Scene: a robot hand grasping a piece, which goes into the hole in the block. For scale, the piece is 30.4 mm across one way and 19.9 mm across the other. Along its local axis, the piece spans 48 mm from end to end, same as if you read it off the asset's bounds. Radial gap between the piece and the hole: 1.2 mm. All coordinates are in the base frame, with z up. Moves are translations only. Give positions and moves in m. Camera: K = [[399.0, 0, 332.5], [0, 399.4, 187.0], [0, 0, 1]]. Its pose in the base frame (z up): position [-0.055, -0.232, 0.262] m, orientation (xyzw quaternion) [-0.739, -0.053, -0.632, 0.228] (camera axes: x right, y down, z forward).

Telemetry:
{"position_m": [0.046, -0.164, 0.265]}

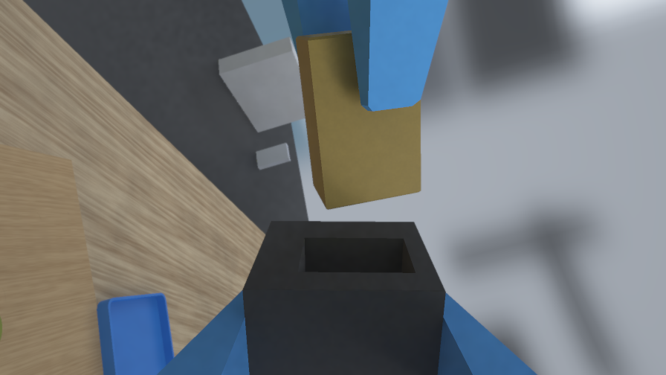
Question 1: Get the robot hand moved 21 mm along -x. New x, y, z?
[0.025, -0.164, 0.265]
